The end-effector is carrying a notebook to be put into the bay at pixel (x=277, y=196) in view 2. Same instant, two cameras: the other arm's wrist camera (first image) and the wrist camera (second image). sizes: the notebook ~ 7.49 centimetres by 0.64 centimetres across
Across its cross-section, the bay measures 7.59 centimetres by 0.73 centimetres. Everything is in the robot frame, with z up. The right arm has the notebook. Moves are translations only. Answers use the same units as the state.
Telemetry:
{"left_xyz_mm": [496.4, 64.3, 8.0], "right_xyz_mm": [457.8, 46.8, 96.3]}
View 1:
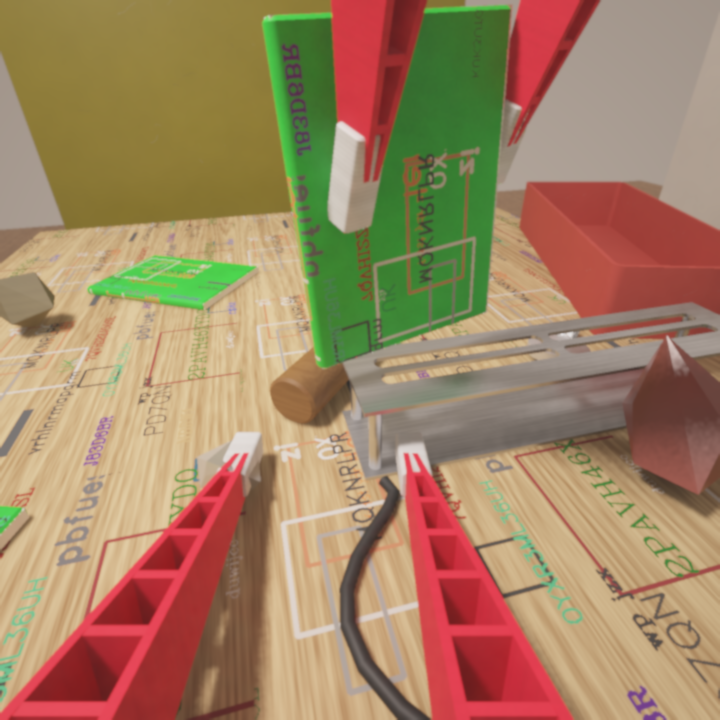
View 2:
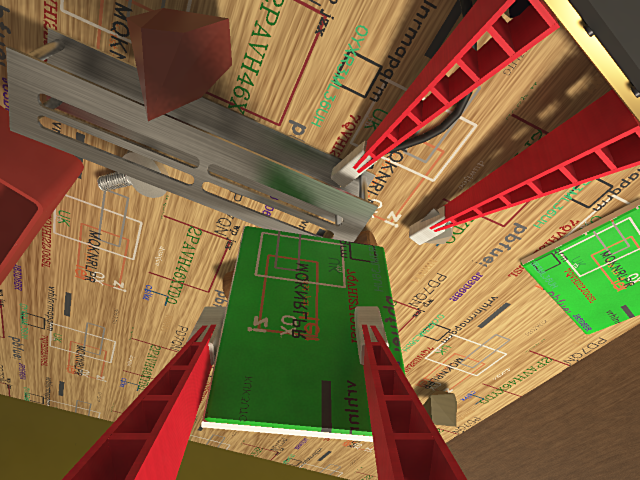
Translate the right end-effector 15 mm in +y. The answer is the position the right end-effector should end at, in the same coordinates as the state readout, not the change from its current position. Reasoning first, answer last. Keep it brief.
Now at [457.8, 46.8, 96.3]
Move by [0.0, 15.0, 0.0]
x: 457.8 + 0.0 = 457.8
y: 46.8 + 15.0 = 61.8
z: 96.3 + 0.0 = 96.3
Answer: [457.8, 61.8, 96.3]
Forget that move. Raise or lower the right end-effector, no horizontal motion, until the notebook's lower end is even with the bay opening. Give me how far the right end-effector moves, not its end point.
[0.0, 0.0, -12.8]
